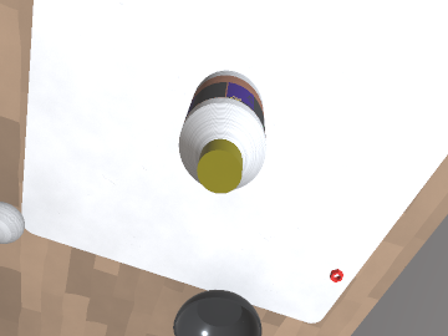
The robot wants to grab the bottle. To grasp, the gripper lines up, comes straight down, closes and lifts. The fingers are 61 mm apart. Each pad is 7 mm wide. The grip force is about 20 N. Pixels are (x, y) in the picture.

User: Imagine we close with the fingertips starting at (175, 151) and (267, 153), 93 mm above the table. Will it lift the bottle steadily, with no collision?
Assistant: Yes
